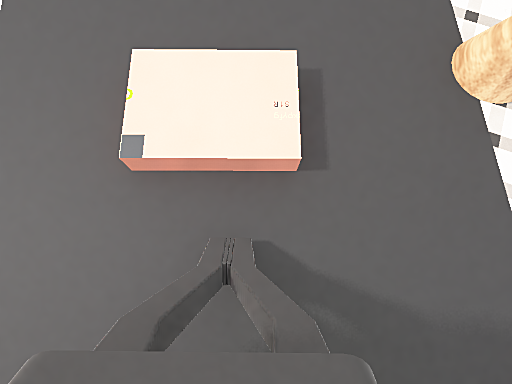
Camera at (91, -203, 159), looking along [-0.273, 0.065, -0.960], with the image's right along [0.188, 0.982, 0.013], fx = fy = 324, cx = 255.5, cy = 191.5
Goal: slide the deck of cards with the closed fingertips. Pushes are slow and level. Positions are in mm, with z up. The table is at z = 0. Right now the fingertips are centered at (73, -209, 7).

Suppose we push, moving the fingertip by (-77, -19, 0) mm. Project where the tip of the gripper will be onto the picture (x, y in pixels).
(170, 110)

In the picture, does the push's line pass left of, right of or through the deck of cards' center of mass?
Left of it

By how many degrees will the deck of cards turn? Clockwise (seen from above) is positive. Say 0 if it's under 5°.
30
